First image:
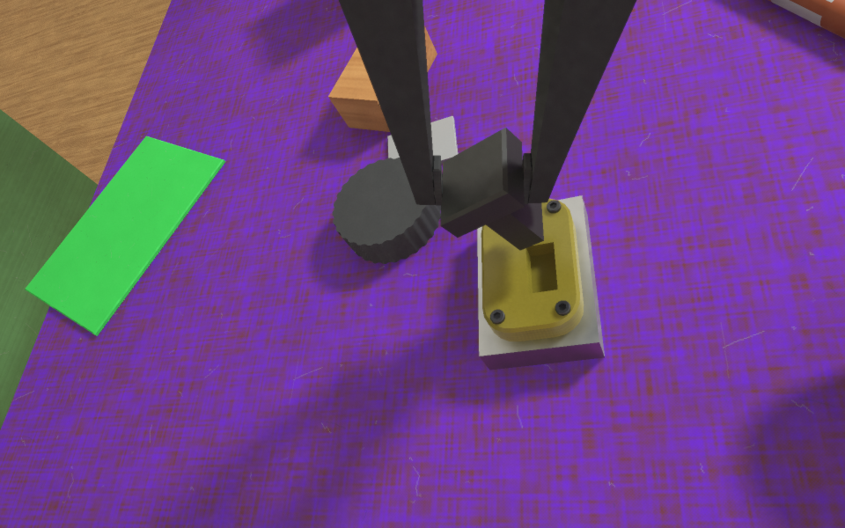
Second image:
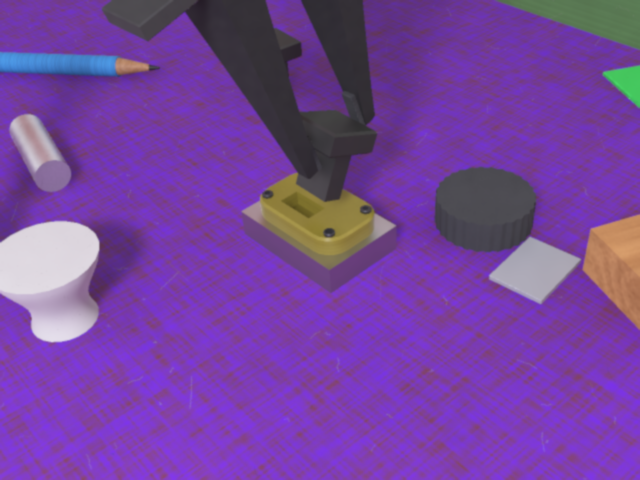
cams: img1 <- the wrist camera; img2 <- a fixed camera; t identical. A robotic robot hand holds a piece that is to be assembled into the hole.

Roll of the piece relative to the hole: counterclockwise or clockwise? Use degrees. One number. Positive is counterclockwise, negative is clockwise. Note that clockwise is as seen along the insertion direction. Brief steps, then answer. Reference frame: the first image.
Across its tip, its midline runs from (519, 228) to (542, 218)
Matched to the hole, that would run from (519, 228) to (542, 218)
So it's rolled about 0°
So: 0

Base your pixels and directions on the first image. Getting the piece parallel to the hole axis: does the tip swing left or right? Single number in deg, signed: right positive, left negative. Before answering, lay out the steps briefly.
Tip at (530, 223)
30 mm back along its center line: (472, 176)
If it were straight, that would be at (507, 166)
The difference has a component of 36.0 px left
At about 3.48 px/mm, that's 36.0 / 3.48 = 10.3 mm
Its top leans asin(10.3 / 30) = 20° that way, so its tip points right
So: -20

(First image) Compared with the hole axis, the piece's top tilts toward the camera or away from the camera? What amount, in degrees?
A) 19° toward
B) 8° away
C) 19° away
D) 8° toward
B

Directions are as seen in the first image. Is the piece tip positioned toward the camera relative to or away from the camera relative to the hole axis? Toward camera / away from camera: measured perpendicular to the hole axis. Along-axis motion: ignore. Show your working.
The first image: tip at (530, 223), hole at (541, 267)
The second image: tip at (317, 191), hole at (302, 204)
Let g be the gap along the axis, d the offset away from the first image's camera, and s the offset to the right in the first image
s ≈ 2.5 mm
In the first image it looks 14.5 mm out along the axis: 0.53 g + 0.85 d - 0.01 s = 14.5
In the second image it looks 4.7 mm out along the axis: 0.8 g - 0.35 d - 0.48 s = 4.7
Solving: g = 11.7 mm, d = 9.8 mm
So: away
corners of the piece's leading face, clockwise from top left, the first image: (518, 206), (541, 196), (544, 240), (520, 250)
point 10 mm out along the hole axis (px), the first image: (534, 252)
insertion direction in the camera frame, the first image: [0.36, 0.49, 0.80]
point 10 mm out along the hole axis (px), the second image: (300, 185)
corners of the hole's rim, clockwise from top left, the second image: (280, 200), (297, 191), (325, 208), (308, 218)
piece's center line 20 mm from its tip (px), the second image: (329, 146)
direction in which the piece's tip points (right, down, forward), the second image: [-0.23, 0.88, 0.42]
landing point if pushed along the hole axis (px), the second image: (319, 214)
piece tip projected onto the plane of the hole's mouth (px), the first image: (538, 241)

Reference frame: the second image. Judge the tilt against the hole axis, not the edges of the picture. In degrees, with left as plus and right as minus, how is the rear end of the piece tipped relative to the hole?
-17°

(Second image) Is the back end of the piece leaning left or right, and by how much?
Right, 17°
